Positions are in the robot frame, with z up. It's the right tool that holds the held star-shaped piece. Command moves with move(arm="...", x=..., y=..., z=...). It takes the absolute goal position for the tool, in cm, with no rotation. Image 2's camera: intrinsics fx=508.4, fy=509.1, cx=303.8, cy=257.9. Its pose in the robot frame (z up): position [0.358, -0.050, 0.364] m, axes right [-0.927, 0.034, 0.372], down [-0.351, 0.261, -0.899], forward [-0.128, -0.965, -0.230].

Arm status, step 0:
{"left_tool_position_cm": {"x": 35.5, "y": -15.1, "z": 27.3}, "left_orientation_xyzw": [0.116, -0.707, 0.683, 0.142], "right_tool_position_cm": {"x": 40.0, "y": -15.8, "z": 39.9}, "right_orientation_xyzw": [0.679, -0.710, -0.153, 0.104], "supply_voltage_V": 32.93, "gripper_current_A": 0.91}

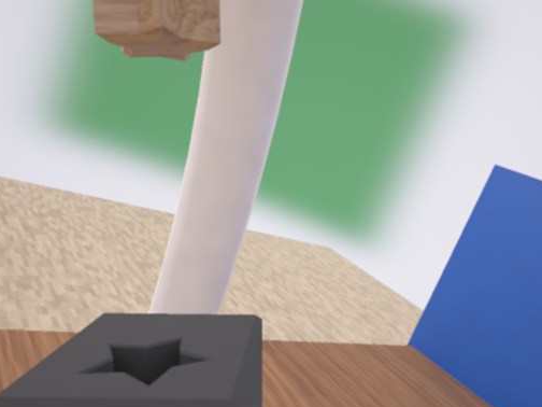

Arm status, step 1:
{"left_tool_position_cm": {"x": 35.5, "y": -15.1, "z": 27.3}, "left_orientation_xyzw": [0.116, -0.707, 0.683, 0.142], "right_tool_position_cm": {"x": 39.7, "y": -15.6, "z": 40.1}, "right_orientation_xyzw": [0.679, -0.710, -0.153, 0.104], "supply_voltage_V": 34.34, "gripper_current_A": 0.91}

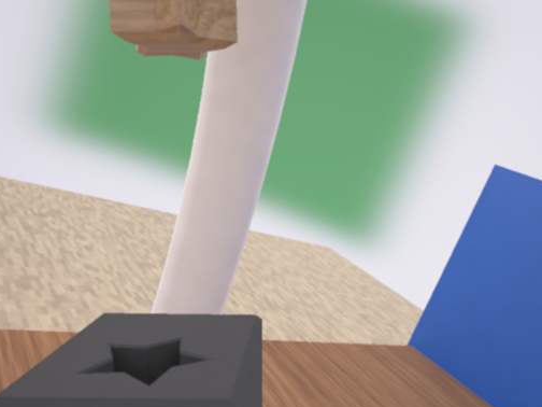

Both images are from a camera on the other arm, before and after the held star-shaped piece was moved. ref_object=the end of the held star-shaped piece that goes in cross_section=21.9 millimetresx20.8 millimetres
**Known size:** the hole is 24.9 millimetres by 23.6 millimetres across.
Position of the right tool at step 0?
{"x": 40.0, "y": -15.8, "z": 39.9}

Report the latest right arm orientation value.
[0.679, -0.710, -0.153, 0.104]

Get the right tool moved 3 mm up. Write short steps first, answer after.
Now at {"x": 39.7, "y": -15.6, "z": 40.1}
Move by {"x": 0.0, "y": 0.0, "z": 0.3}
x: 39.7 + 0.0 = 39.7
y: -15.6 + 0.0 = -15.6
z: 40.1 + 0.3 = 40.4
=> move(arm="right", x=39.7, y=-15.6, z=40.4)
